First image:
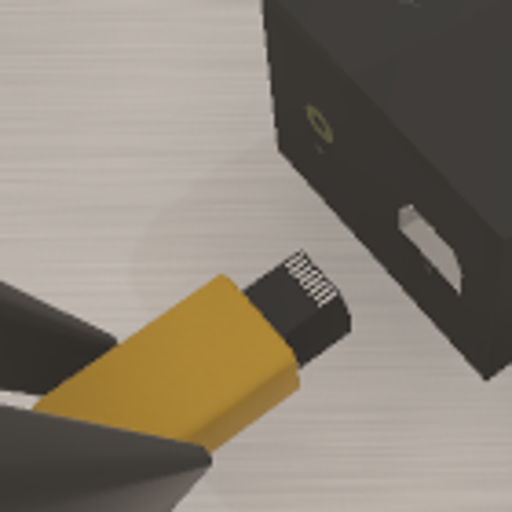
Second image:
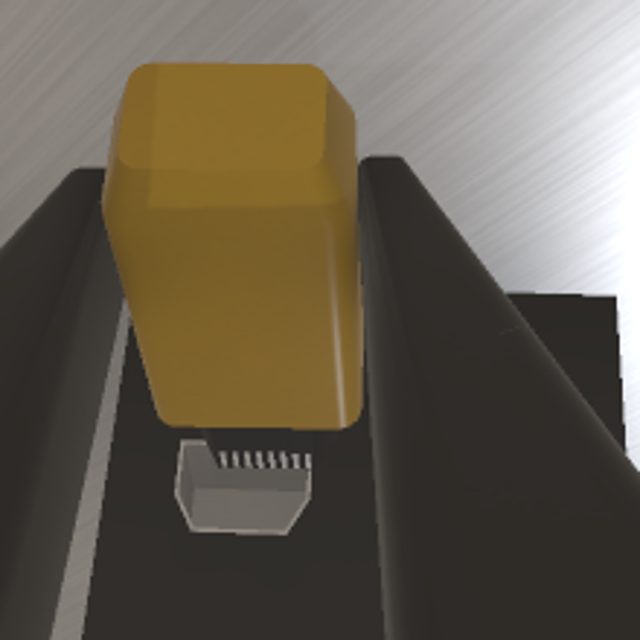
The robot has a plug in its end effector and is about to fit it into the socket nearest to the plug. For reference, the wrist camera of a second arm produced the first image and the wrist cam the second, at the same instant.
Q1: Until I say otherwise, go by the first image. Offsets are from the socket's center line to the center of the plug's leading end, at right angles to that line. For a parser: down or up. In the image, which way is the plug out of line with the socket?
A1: up
